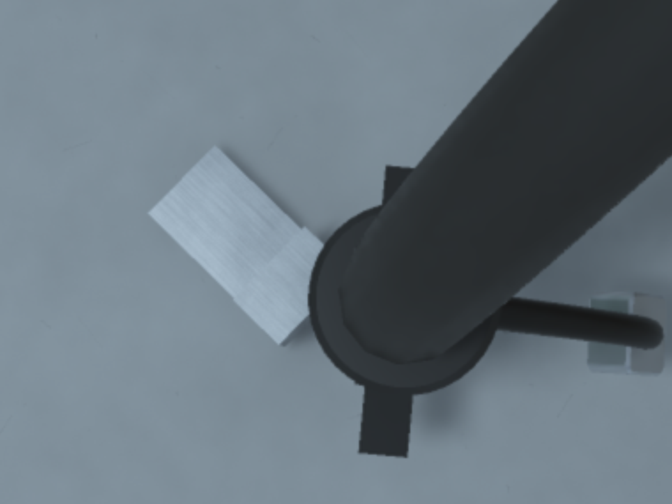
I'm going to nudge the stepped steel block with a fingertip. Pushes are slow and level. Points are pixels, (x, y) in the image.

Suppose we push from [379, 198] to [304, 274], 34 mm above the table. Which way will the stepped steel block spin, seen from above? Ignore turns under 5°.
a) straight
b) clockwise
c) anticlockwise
b
